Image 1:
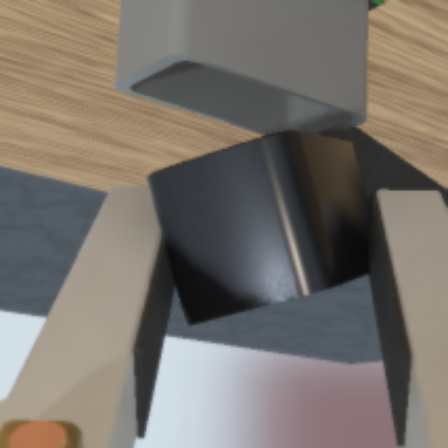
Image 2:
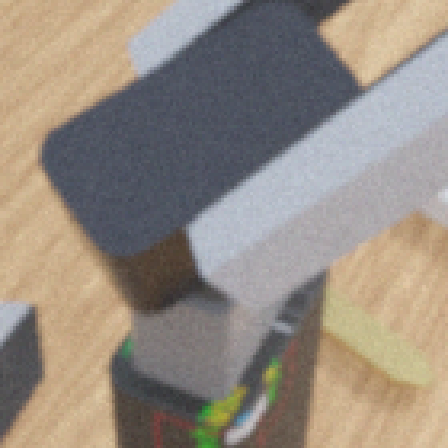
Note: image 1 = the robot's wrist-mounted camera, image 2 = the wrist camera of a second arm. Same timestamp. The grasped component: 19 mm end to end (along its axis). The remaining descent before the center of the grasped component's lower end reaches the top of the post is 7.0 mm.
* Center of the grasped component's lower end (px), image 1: (257, 157)
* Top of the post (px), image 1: (244, 103)
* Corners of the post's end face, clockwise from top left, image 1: (107, 87), (175, 51), (374, 119), (299, 145)
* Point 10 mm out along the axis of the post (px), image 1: (241, 173)
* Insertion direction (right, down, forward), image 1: [0.05, -0.97, 0.24]
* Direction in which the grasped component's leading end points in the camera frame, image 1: [-0.26, -0.96, 0.05]
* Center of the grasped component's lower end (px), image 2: (219, 197)
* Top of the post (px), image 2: (226, 222)
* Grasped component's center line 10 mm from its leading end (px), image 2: (210, 161)
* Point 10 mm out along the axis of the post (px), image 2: (228, 169)
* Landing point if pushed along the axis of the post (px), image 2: (218, 233)
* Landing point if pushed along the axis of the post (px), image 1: (259, 108)
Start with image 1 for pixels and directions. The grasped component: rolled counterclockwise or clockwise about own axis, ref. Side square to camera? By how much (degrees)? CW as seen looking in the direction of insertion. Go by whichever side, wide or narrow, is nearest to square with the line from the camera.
15.9 degrees counterclockwise
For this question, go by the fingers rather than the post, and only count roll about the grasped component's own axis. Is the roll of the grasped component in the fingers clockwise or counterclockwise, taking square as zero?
Counterclockwise
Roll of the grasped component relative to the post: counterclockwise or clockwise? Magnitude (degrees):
31.9 degrees clockwise
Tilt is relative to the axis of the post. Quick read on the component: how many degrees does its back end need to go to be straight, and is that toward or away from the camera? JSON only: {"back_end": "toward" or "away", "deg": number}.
{"back_end": "toward", "deg": 11.3}
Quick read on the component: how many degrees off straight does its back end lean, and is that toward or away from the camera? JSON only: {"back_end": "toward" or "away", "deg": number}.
{"back_end": "away", "deg": 11.3}
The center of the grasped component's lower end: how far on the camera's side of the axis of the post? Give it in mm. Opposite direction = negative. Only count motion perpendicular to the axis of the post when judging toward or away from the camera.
-2
